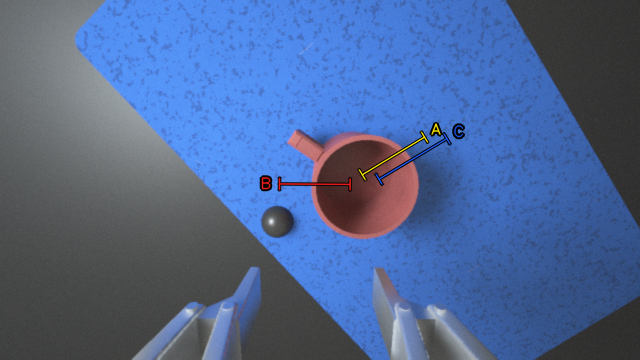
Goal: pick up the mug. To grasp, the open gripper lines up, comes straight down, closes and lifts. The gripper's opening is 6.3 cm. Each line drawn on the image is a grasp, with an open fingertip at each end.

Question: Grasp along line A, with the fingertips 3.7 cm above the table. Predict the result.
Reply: It's held firmly, and lifts cleanly.
